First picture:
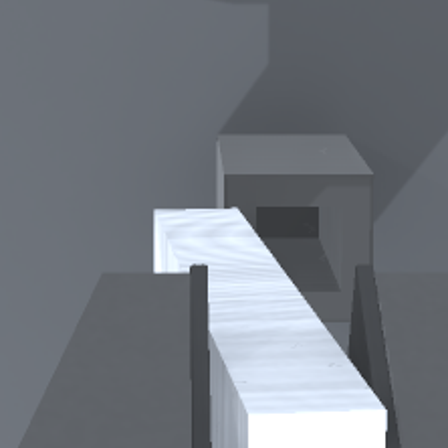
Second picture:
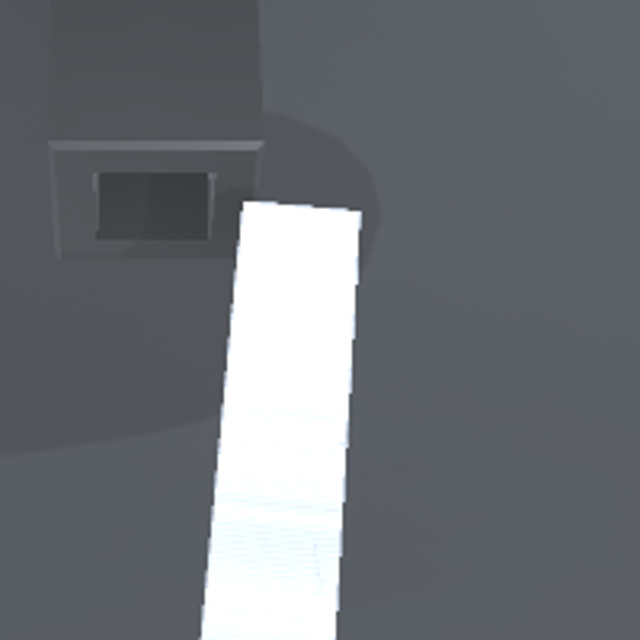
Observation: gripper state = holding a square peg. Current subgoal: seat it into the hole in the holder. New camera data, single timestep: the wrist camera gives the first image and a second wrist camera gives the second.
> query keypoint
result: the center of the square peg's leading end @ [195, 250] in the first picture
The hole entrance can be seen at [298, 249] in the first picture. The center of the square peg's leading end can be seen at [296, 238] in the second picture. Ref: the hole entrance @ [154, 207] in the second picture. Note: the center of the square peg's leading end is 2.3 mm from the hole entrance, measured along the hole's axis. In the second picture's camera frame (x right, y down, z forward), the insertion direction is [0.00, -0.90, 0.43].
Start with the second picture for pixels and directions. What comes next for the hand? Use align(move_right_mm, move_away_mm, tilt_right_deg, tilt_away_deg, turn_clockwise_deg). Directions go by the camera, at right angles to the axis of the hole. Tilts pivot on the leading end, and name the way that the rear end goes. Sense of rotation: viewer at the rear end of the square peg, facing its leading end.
align(-10.0, -1.1, 6, 0, 0)
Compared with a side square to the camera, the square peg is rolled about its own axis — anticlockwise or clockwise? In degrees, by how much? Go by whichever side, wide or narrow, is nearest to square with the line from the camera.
3° clockwise
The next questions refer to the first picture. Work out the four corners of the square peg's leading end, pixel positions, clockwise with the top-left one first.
[154, 210], [237, 208], [237, 290], [154, 293]
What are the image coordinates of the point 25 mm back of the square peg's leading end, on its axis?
[233, 322]
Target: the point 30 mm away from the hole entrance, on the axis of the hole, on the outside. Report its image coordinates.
[329, 338]
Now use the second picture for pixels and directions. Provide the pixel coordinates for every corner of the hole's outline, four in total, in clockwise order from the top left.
[94, 173], [215, 173], [210, 239], [96, 239]
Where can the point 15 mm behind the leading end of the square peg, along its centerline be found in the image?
[281, 427]
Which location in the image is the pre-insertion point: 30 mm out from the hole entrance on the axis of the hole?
[157, 605]
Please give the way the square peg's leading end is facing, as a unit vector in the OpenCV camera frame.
[0.11, -0.90, 0.43]
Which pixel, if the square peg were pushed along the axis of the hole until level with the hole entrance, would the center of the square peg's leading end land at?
[295, 210]
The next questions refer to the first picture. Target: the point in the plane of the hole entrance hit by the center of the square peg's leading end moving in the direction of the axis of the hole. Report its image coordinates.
[195, 245]
